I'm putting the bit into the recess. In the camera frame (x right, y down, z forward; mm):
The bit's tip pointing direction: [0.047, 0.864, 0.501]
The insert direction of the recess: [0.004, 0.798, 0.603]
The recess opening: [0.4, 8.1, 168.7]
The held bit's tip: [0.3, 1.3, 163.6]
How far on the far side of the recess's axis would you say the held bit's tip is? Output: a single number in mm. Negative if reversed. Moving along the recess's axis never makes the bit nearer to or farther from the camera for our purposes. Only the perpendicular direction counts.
0.1
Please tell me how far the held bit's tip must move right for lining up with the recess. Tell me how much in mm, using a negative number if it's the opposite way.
0.1
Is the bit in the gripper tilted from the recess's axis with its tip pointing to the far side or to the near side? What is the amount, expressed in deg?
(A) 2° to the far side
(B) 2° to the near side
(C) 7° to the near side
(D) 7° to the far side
C
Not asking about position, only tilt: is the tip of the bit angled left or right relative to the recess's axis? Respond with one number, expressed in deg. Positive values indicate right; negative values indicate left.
3
